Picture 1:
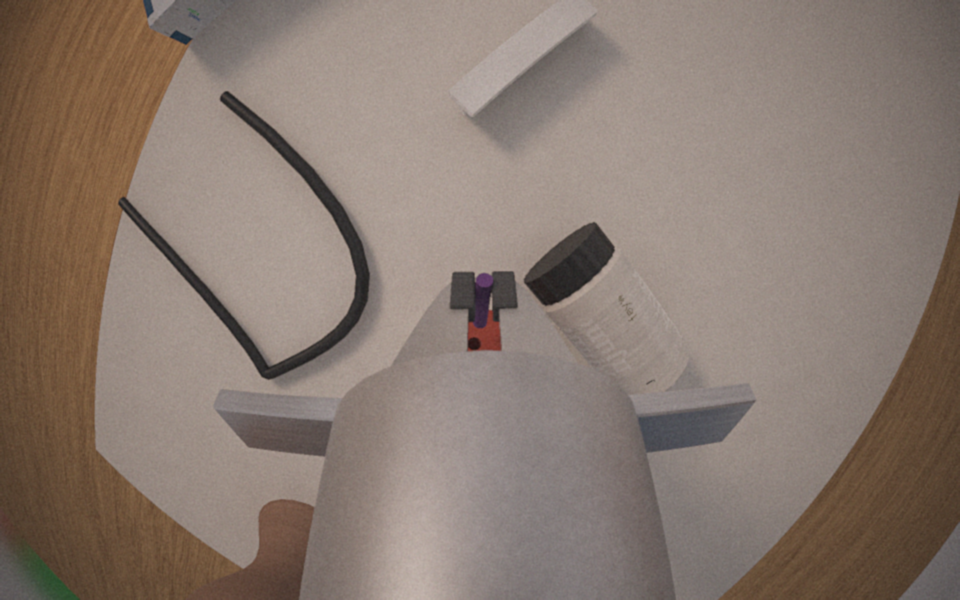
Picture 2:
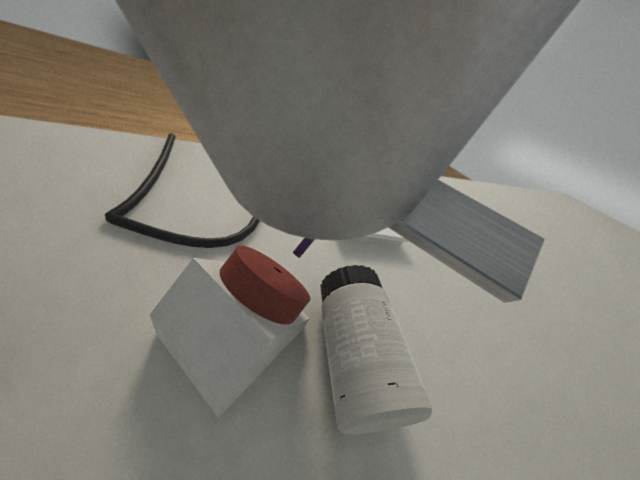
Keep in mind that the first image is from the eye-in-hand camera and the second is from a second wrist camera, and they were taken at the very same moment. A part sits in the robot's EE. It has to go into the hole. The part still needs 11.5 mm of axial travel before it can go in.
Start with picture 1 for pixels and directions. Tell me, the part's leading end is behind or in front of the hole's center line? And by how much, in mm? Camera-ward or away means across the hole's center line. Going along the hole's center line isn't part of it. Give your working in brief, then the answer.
Picture 1: tip at (480, 322), hole at (474, 343)
Picture 2: tip at (295, 255), hole at (277, 270)
Let g be the gap along the axis, d the offset away from picture 1's camera, and s the offset to the right in picture 1
s ≈ 1.9 mm
In picture 1 it looks 7.6 mm out along the axis: 0.38 g + 0.92 d - 0.02 s = 7.6
In picture 2 it looks 11.9 mm out along the axis: 0.97 g + 0.21 d - 0.07 s = 11.9
Solving: g = 11.6 mm, d = 3.5 mm
Answer: 3.5 mm behind

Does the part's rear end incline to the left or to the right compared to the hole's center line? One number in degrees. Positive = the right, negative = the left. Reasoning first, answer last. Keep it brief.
Tip at (480, 322)
20 mm back along its center line: (483, 294)
If it were straight, that would be at (481, 294)
The difference has a component of 1.8 px to the right
At about 3.22 px/mm, that's 1.8 / 3.22 = 0.6 mm
Its rear end leans asin(0.6 / 20) = 2° that way, so its tip points to the left
Answer: 2
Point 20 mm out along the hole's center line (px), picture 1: (474, 320)
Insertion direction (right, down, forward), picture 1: [-0.02, 0.48, 0.88]
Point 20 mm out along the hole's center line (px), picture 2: (301, 239)
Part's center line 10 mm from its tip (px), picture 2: (307, 240)
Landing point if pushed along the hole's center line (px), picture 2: (282, 272)
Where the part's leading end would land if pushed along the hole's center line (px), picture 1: (479, 335)
